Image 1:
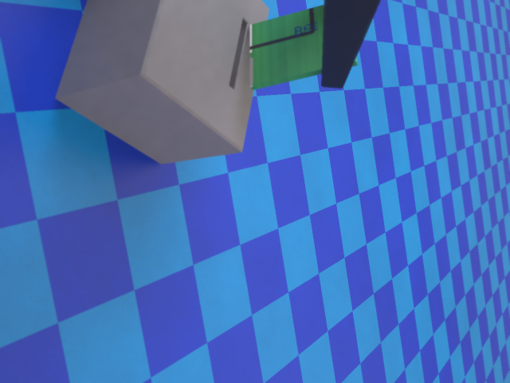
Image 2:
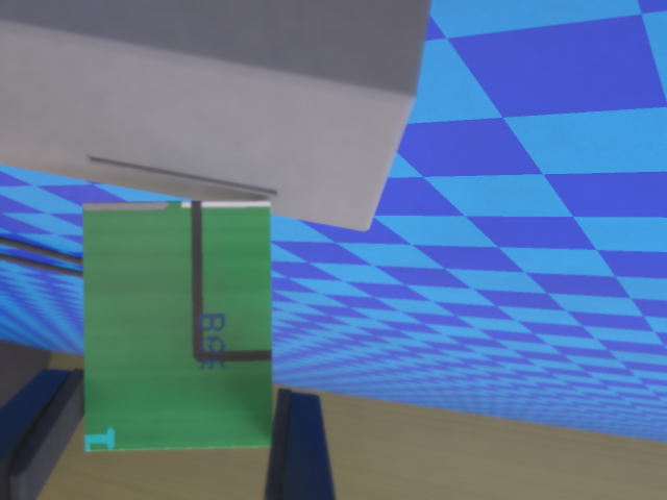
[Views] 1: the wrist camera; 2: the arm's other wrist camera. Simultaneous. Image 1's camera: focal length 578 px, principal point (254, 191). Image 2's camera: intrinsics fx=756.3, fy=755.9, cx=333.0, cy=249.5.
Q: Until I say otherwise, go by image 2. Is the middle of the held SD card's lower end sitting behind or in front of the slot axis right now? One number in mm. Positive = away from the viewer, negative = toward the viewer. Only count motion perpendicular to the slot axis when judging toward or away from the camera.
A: +2.6

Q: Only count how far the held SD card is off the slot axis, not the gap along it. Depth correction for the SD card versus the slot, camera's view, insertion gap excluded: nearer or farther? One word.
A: nearer

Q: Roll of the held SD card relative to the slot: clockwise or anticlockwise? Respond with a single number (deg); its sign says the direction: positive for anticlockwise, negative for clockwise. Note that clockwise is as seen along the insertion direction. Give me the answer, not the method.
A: -1

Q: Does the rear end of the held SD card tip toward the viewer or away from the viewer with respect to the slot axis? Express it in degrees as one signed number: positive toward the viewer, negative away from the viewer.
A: -11

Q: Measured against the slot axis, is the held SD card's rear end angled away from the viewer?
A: yes

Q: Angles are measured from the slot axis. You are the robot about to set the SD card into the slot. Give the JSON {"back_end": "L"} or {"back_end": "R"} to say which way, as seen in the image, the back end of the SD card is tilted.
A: {"back_end": "R"}
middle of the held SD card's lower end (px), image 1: (250, 56)
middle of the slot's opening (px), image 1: (239, 53)
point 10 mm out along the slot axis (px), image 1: (266, 46)
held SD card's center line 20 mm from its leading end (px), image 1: (313, 40)
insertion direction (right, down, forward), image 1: [-0.82, 0.08, 0.57]
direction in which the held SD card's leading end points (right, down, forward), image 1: [-0.94, 0.17, 0.31]
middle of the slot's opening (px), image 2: (181, 176)
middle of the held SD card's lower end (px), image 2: (178, 201)
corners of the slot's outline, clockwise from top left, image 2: (84, 155), (275, 190), (275, 196), (89, 162)
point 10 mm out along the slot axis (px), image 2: (163, 251)
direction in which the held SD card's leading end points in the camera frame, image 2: [-0.01, -1.00, 0.00]
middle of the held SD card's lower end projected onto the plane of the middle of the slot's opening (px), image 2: (182, 182)
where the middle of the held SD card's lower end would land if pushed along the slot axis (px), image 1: (243, 58)

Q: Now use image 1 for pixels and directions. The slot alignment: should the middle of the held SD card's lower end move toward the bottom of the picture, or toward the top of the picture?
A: up

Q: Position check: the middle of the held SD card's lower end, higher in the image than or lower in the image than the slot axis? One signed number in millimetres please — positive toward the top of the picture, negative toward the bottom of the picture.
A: -1.9
